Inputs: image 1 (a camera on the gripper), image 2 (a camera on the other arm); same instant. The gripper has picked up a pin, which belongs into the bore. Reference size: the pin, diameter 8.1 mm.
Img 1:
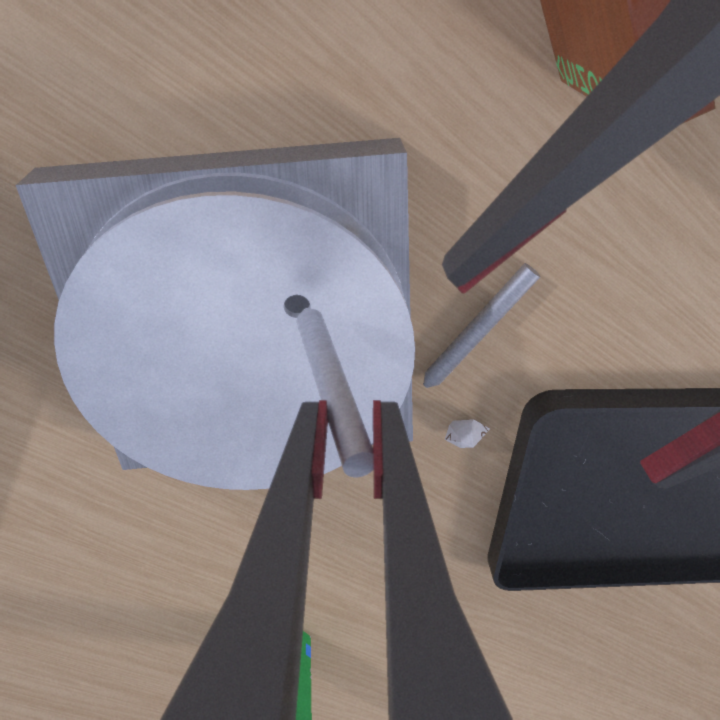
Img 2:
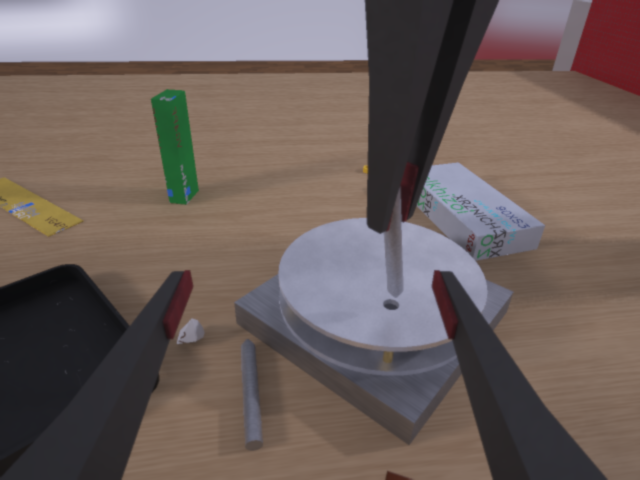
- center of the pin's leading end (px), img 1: (306, 311)
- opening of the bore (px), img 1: (297, 306)
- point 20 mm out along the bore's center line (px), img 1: (296, 339)
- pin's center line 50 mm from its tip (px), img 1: (344, 419)
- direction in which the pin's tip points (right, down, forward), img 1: [-0.26, -0.59, 0.77]
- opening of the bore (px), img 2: (391, 304)
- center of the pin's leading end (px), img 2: (395, 295)
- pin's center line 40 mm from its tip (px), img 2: (392, 234)
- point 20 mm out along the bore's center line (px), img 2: (395, 274)
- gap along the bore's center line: 10 mm
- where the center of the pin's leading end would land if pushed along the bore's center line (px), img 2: (393, 311)
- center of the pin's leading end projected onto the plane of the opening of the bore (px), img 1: (306, 295)
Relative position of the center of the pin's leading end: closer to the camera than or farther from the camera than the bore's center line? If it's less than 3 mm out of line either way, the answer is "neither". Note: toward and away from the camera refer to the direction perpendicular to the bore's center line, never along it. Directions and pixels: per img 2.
closer
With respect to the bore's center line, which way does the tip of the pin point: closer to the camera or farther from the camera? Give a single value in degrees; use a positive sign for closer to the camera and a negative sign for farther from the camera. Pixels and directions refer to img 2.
-7
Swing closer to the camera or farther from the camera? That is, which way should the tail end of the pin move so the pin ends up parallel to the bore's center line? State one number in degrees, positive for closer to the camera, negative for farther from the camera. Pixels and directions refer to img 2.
-7
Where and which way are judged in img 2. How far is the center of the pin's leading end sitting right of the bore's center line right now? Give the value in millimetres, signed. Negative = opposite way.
2
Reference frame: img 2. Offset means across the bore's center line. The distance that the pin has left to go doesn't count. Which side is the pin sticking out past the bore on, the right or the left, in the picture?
right
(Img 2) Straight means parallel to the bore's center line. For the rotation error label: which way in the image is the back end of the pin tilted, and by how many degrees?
Left, 8°
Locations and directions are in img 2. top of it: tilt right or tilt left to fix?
right
